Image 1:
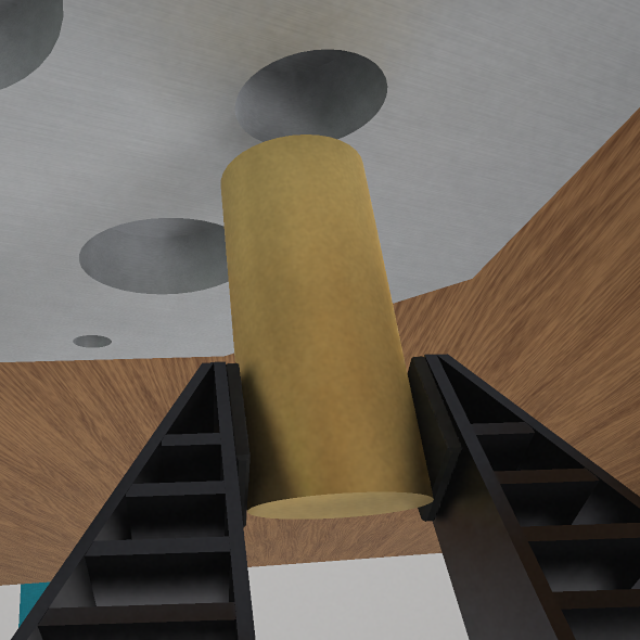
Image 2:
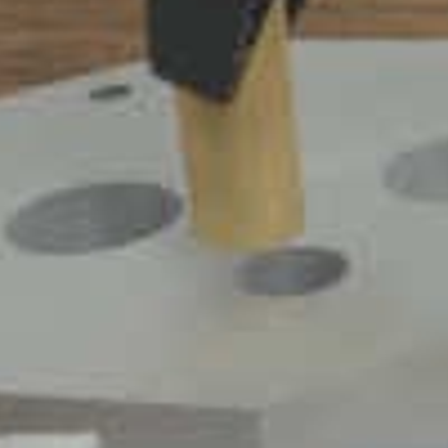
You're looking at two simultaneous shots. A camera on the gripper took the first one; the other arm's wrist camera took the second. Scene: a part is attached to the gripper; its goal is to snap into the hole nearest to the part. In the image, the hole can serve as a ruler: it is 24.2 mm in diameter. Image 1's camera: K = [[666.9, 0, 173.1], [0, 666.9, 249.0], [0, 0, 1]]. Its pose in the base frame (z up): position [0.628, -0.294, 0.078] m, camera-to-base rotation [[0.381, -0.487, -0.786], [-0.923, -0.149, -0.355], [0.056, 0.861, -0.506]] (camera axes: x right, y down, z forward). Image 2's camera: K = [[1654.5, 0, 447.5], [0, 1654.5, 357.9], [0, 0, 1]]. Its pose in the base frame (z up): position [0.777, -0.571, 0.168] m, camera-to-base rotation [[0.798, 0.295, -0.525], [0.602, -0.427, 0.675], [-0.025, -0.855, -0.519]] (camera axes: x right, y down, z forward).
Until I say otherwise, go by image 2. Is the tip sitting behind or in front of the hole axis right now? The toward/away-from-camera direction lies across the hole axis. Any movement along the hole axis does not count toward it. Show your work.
Image 2: tip at (249, 227), hole at (292, 270)
Image 1: tip at (291, 179), hole at (309, 103)
Let g be the gap along the axis, d the offset away from image 2's camera, and s the offset to the right in image 2
s ≈ -7.4 mm
In image 2 it looks 10.2 mm out along the axis: 0.91 g + 0.42 d = 10.2
In image 1 it looks -4.9 mm across the axis (right is positive): -0.99 d - 0.13 s = -4.9
Solving: g = 8.5 mm, d = 5.9 mm
=> behind
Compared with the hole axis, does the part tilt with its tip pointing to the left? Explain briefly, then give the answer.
Tip at (249, 227)
20 mm back along its center line: (239, 138)
If it were straight, that would be at (236, 138)
The difference has a component of 3.2 px to the right
At about 4.93 px/mm, that's 3.2 / 4.93 = 0.6 mm
Its rear end leans asin(0.6 / 20) = 2° that way, so its tip points to the left
=> yes
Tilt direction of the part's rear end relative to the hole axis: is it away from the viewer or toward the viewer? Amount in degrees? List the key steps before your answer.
If it were straight, the part would be seen about 67° from end-on
It's seen about 66° from end-on
Its rear end leans 67 - 66 = 1° toward the viewer, so its tip points away from the viewer
=> 1 degree toward
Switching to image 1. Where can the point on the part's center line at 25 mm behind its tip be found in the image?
(311, 317)
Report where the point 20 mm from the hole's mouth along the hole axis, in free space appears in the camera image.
(326, 210)
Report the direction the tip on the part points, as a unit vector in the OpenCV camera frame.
[-0.03, -0.88, 0.48]
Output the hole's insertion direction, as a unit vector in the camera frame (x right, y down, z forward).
[-0.03, -0.89, 0.45]
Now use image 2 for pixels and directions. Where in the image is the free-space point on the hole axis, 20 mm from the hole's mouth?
(279, 182)
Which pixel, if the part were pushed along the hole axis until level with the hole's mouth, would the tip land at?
(255, 264)
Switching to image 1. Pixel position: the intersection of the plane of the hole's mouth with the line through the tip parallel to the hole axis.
(285, 137)
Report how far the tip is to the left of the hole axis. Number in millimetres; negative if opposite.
4.7
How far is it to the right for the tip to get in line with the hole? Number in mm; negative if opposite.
4.7
